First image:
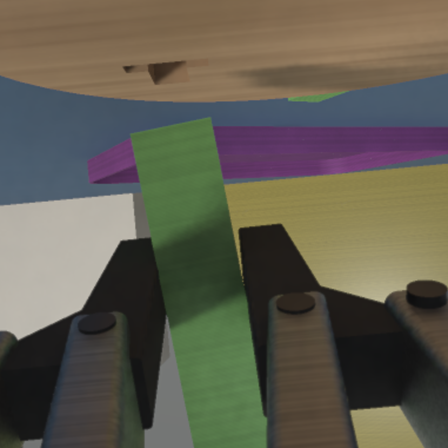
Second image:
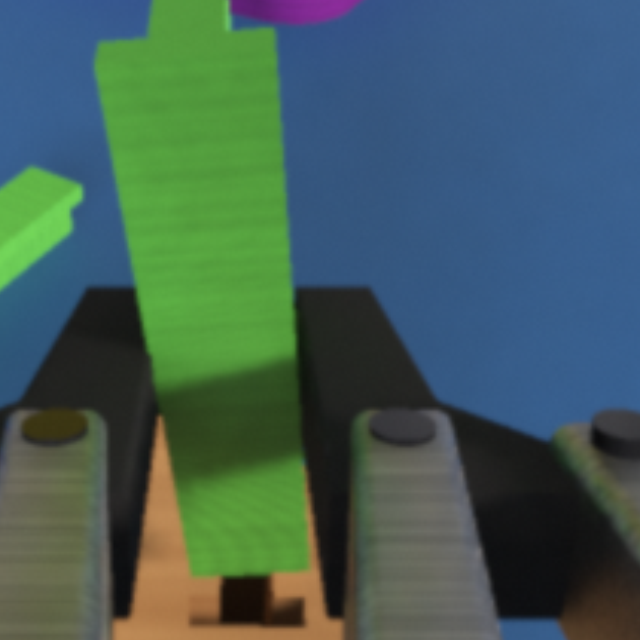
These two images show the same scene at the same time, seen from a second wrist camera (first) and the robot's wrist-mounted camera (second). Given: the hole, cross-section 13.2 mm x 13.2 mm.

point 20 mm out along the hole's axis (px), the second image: (253, 463)
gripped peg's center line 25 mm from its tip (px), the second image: (229, 360)
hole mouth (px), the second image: (246, 576)
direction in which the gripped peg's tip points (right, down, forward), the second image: [0.09, 0.76, 0.64]
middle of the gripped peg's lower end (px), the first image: (173, 131)
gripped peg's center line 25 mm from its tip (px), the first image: (203, 280)
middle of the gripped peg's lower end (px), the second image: (249, 526)

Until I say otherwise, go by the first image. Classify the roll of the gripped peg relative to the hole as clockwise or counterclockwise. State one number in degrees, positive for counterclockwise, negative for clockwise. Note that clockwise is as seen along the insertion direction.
0.0

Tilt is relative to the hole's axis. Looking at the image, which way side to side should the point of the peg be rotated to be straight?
Right

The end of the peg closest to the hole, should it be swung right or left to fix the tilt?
It should be swung right.
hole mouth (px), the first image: (169, 73)

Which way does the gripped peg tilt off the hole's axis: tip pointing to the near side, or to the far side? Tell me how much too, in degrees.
near side, 0.2°
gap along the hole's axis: 9 mm
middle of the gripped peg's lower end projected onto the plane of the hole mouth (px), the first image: (169, 73)
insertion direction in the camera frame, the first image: [-0.08, -1.00, -0.04]
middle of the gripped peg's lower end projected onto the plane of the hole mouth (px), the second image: (246, 576)
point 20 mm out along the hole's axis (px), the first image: (179, 195)
